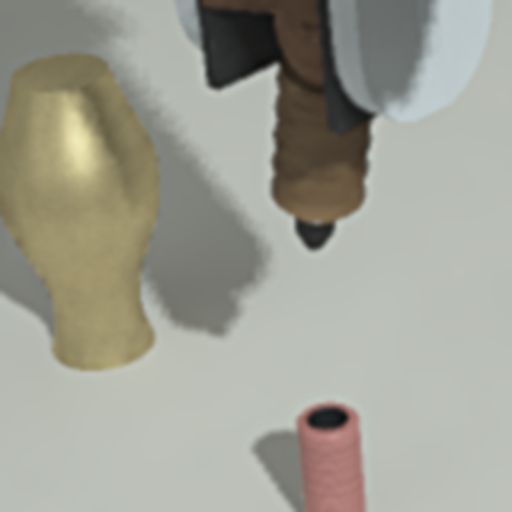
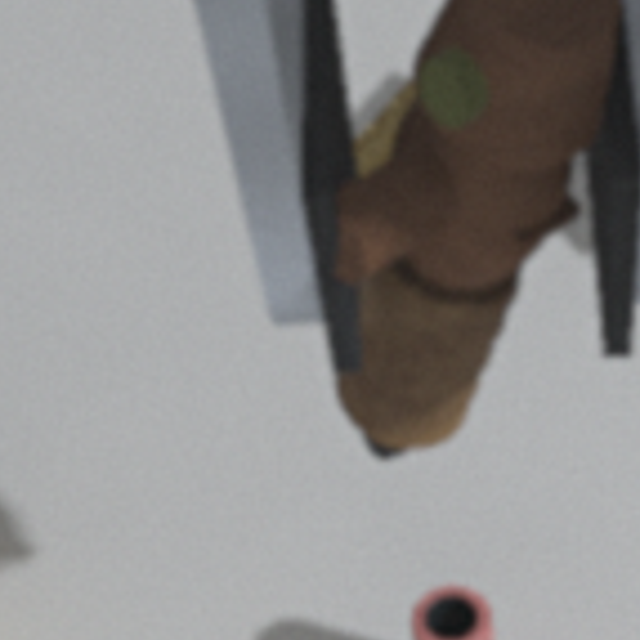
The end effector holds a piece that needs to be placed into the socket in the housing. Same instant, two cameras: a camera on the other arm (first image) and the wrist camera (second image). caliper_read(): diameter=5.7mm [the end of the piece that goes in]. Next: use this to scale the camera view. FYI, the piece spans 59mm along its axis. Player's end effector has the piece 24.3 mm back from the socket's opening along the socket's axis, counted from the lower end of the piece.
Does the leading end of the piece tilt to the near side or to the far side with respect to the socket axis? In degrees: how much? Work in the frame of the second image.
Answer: 6 degrees to the far side

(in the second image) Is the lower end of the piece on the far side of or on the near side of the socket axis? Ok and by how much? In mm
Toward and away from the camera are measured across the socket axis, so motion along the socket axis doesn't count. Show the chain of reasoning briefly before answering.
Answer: The second image: leading end at [382, 449], socket at [451, 617]
The first image: leading end at [313, 244], socket at [327, 418]
Let g be the gap along the axis, d the offset away from the second image's camera, and s the offset to the right in the second image
s ≈ -5.1 mm
In the second image it looks 17.5 mm out along the axis: 0.53 g + 0.85 d + 0.02 s = 17.5
In the first image it looks 24.4 mm out along the axis: 0.83 g + 0.4 d - 0.39 s = 24.4
Solving: g = 24.3 mm, d = 5.5 mm
Final answer: 5.5 mm to the far side
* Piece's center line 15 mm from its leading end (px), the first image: [320, 163]
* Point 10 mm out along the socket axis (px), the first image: [322, 359]
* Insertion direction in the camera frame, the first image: [0.08, 0.86, 0.51]
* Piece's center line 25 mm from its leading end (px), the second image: [436, 293]
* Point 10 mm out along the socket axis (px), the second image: [446, 568]
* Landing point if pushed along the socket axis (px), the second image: [401, 581]
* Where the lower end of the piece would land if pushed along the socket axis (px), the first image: [326, 389]
